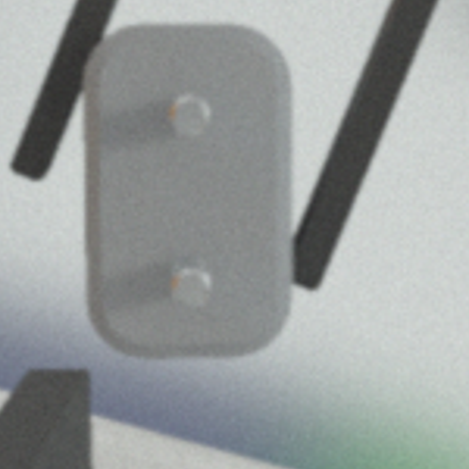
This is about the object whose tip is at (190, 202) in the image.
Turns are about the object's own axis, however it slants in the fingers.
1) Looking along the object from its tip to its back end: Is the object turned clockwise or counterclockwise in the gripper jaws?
Counterclockwise
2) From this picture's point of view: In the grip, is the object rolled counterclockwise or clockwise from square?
Counterclockwise
